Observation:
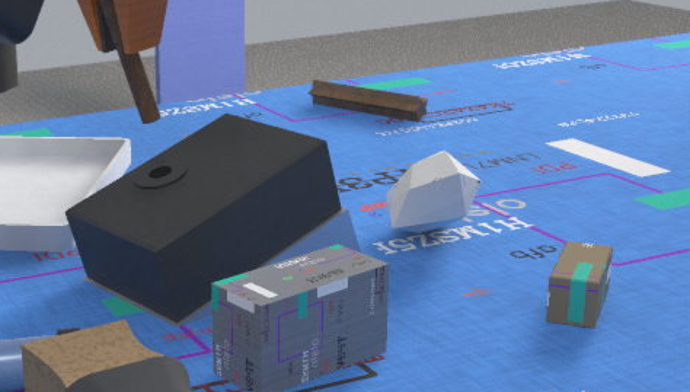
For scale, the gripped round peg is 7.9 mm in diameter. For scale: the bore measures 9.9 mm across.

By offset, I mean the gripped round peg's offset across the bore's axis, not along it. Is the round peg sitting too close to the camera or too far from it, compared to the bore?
Too close
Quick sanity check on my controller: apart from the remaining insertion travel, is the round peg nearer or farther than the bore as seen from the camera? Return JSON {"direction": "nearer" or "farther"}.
{"direction": "nearer"}
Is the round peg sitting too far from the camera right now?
No
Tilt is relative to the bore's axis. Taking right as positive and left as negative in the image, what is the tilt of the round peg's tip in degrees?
2°
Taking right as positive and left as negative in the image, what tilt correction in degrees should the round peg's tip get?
-2°
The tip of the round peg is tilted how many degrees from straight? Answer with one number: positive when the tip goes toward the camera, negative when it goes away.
+3°
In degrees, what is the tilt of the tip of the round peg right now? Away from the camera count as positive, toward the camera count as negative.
-3°
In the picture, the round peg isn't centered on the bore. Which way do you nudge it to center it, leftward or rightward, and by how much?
Leftward, 3 mm
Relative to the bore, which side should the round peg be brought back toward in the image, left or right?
Left
